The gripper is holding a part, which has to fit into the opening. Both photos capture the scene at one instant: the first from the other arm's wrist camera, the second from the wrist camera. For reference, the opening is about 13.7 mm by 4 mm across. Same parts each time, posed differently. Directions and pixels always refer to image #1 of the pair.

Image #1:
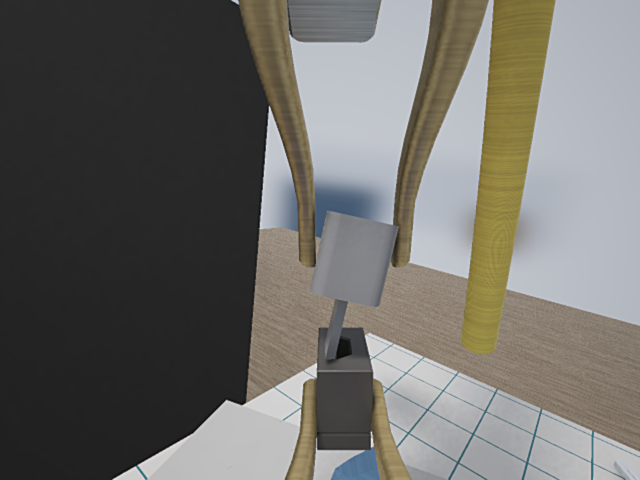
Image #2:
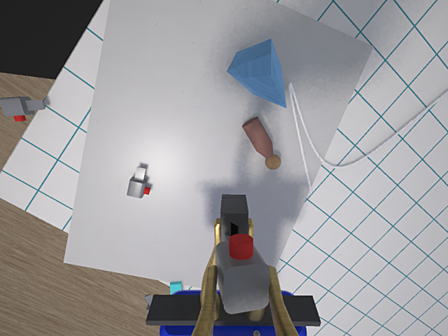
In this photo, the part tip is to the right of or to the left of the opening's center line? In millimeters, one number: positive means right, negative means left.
-4
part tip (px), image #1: (329, 352)
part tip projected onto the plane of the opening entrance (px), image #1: (329, 355)
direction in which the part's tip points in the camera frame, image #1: [-0.22, 0.97, 0.09]
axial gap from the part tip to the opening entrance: 1 mm

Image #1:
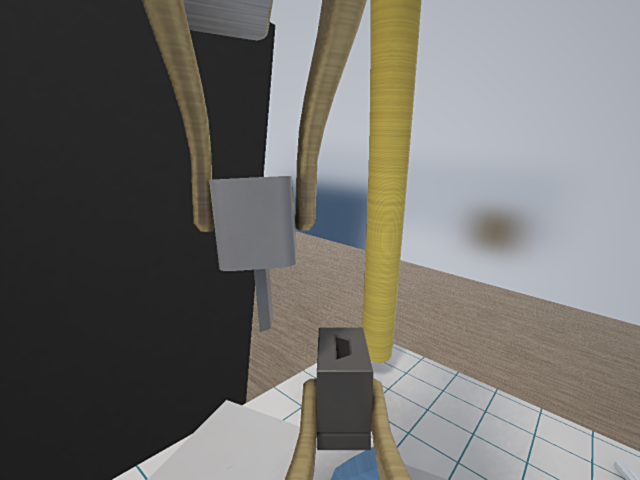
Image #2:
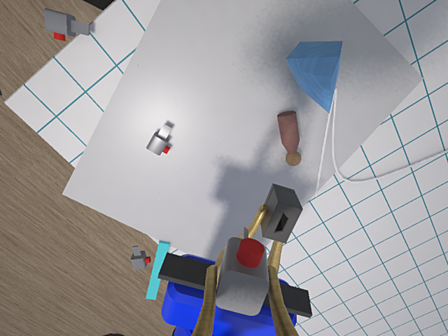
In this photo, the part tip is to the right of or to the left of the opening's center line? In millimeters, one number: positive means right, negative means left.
-22
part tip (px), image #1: (267, 323)
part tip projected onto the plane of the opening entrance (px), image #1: (268, 358)
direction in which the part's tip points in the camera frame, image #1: [0.05, 0.98, 0.20]
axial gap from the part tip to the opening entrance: 11 mm

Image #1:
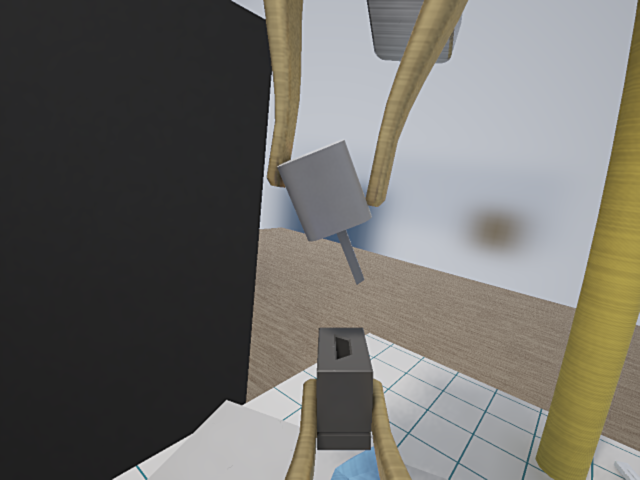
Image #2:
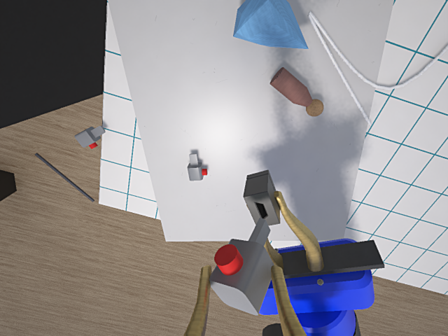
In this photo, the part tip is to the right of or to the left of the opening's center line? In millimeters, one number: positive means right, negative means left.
5
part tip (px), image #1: (358, 276)
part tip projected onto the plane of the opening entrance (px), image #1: (357, 336)
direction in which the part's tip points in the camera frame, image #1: [0.36, 0.89, 0.28]
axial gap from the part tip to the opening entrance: 20 mm
